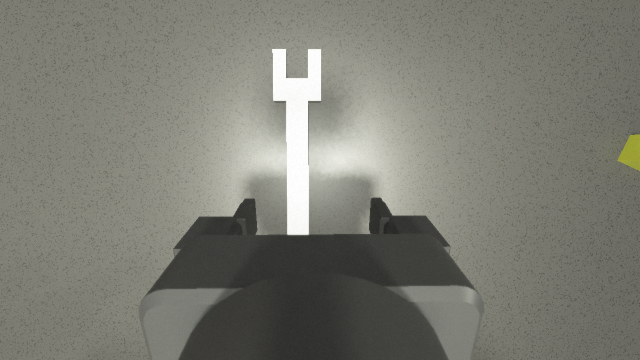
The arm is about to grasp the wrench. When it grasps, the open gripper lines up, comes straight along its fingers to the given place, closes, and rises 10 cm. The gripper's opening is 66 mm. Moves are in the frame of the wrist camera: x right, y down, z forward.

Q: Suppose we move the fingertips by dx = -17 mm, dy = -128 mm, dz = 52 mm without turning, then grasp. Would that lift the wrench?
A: No.

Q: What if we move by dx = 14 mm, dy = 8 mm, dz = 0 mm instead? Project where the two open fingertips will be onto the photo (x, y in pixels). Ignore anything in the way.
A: (281, 228) and (394, 228)

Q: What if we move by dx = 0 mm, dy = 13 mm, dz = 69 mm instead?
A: (274, 221) and (355, 220)
